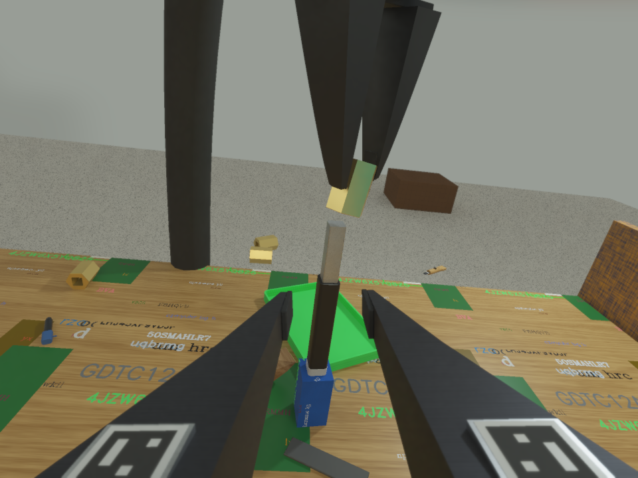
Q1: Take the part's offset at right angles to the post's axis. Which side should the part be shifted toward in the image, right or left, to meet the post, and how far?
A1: Left, 4 mm
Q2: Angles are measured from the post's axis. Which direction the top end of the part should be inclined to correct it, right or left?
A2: It should be inclined to the left.
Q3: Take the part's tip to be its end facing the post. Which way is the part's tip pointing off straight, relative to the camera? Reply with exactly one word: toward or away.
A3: toward
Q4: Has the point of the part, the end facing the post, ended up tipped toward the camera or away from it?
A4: Toward the camera
